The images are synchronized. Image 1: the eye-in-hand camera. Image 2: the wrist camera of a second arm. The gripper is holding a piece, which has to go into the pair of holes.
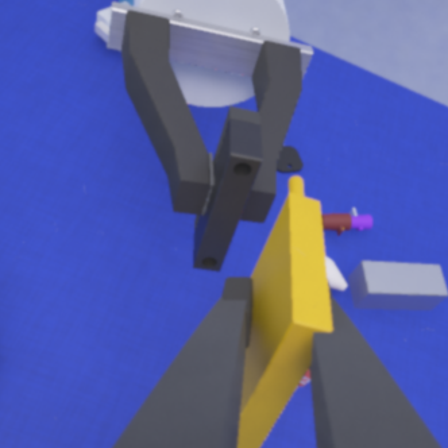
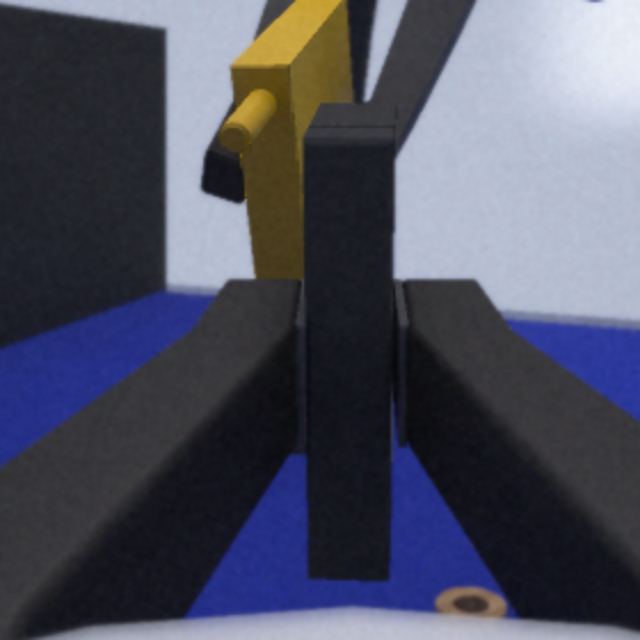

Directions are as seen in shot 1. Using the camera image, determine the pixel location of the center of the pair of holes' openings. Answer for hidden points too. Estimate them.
(224, 219)

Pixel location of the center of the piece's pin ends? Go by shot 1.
(270, 235)

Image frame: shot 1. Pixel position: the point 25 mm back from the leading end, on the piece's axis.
(270, 287)

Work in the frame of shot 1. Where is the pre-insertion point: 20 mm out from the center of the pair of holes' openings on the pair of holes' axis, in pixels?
(224, 267)

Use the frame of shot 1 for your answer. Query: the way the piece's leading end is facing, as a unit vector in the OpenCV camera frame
[0.00, -0.62, 0.79]

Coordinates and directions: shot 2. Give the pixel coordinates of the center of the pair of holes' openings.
(358, 298)

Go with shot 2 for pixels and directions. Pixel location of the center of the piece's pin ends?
(251, 286)

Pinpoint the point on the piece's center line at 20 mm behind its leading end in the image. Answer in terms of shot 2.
(283, 226)

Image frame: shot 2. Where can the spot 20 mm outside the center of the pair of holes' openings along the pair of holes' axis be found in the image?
(364, 253)

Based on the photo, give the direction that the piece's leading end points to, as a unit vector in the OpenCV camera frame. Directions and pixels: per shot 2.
[-0.16, 0.36, -0.92]

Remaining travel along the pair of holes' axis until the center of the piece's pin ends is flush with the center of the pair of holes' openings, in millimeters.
3.7 mm

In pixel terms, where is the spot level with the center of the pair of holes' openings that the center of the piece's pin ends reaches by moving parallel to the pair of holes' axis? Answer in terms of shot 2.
(247, 295)

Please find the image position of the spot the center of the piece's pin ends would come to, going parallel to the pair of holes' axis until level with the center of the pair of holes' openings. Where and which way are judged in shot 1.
(270, 227)

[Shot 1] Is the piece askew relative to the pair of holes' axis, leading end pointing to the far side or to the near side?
Far side

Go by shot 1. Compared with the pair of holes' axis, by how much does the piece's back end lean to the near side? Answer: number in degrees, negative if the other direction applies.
10

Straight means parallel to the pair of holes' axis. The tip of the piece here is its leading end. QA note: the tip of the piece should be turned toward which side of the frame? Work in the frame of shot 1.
Left

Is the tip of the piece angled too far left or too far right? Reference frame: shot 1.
Too far right

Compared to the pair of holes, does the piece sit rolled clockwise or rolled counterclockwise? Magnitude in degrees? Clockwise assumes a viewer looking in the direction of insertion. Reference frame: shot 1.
3° clockwise

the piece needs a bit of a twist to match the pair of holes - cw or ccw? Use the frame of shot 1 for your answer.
ccw

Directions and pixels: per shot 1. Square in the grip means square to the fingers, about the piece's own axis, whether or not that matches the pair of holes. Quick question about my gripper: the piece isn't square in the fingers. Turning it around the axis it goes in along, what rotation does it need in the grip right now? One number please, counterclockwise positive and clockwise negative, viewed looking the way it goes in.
20°

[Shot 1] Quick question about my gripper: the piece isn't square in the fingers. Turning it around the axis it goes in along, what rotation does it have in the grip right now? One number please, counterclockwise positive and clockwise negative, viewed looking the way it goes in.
-20°

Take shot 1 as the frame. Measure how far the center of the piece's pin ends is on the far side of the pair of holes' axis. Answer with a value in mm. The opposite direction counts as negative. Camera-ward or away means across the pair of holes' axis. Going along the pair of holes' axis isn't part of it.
4.4

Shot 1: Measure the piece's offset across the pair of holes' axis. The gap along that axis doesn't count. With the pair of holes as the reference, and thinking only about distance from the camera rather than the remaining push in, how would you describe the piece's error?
Further from the camera than the target
